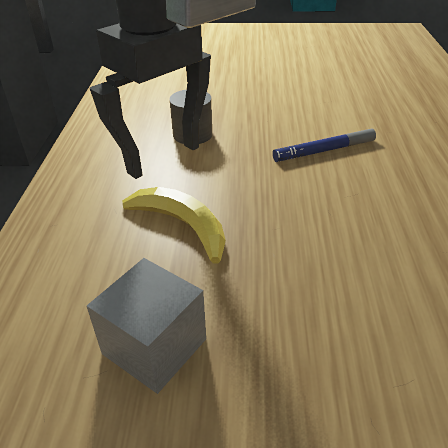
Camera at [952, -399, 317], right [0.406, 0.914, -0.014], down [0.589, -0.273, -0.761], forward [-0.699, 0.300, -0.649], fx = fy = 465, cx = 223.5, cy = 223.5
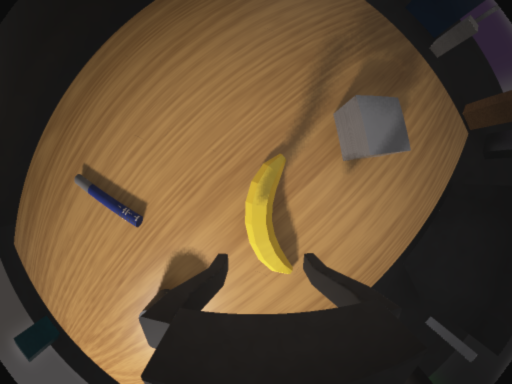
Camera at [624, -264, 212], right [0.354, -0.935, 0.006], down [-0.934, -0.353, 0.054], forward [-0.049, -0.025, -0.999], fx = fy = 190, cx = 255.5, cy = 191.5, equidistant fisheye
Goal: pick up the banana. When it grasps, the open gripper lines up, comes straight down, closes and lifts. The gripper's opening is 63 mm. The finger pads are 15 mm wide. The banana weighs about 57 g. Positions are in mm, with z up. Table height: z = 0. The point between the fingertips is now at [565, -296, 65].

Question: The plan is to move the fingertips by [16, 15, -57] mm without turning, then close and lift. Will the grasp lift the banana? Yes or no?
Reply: Yes
